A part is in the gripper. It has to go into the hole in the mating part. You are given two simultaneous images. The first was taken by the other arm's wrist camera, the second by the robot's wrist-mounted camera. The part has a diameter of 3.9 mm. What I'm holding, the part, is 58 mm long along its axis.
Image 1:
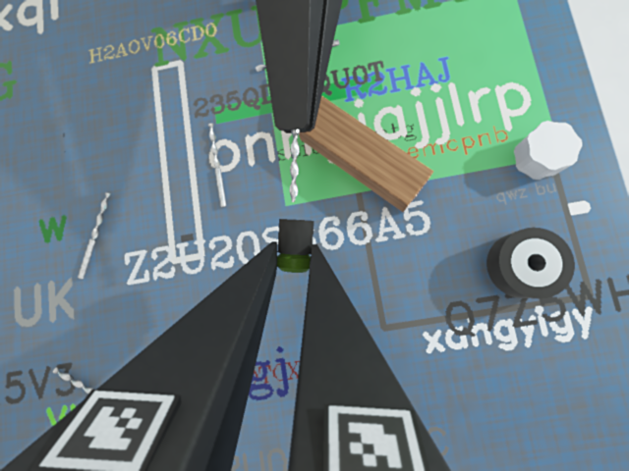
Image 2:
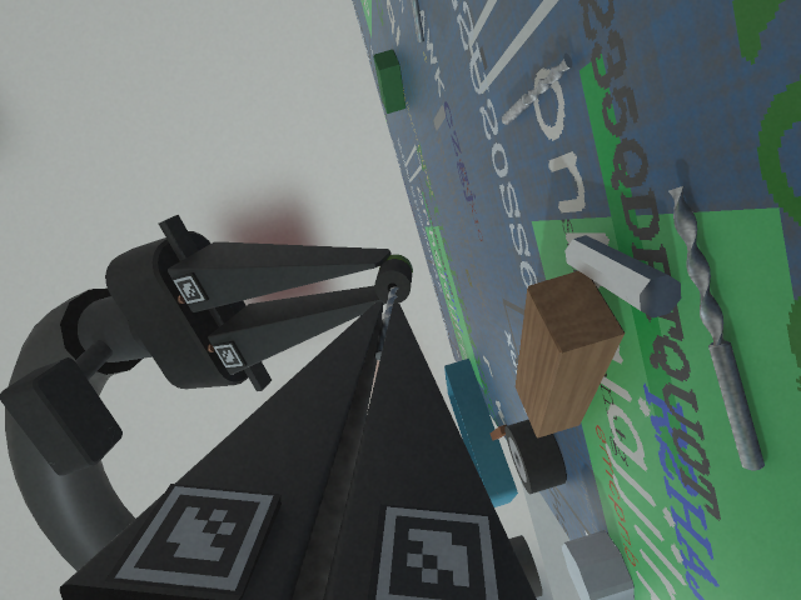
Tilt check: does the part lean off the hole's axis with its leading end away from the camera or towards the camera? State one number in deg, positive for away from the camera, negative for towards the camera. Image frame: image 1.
-1
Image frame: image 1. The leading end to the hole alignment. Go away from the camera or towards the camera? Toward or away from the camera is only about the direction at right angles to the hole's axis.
Towards
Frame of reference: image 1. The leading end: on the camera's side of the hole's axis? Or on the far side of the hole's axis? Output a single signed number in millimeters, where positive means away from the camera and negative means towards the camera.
2.6
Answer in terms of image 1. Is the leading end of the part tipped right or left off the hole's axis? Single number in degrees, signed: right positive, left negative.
1
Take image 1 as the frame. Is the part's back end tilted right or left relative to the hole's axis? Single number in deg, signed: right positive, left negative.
-1
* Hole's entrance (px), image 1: [296, 219]
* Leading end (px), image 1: [293, 202]
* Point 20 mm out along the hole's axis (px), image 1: [298, 176]
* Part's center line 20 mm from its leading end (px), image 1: [294, 159]
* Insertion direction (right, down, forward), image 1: [-0.06, 1.00, 0.05]
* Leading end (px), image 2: [394, 288]
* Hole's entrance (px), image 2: [392, 287]
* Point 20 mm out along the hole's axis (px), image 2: [388, 306]
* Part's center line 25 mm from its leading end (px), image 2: [389, 312]
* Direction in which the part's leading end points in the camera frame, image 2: [0.07, -0.39, 0.92]
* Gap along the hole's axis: 8.2 mm
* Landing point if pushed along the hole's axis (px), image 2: [395, 281]
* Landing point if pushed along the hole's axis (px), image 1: [292, 219]
